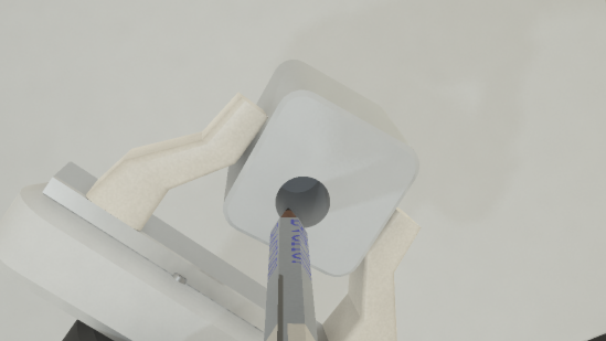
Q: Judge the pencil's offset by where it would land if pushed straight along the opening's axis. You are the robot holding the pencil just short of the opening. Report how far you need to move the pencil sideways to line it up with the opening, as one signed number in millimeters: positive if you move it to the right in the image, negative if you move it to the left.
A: +4.1 mm
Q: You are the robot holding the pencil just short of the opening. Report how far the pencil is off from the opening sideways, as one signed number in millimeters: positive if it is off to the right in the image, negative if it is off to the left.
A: -4.1 mm
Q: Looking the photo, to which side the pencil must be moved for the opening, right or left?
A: Right
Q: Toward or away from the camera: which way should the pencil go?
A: Toward the camera
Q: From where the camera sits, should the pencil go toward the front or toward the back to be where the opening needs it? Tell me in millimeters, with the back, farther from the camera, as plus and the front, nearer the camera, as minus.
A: -1.4 mm
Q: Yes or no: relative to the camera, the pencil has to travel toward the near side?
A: Yes
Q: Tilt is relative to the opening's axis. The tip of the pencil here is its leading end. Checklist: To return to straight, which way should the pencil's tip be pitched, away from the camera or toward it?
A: The tip should be pitched 4° toward the camera.
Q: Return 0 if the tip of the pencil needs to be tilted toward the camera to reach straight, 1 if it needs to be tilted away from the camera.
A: 0
